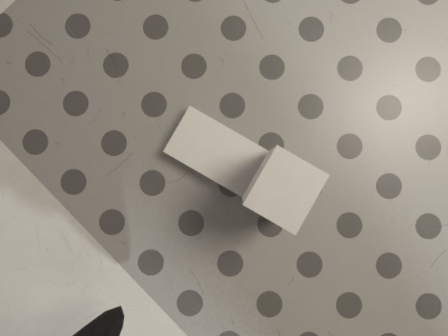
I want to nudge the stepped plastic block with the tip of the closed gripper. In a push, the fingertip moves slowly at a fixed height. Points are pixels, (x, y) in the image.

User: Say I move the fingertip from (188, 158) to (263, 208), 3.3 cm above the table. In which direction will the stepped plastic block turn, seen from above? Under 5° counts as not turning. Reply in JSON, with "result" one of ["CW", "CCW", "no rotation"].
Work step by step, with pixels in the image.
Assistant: In the image, it goes mostly right.
The center of mass is at (262, 177).
The push's line passes below the center of mass.
Pushing right, below the center of mass, turns it counterclockwise.
Answer: {"result": "CCW"}
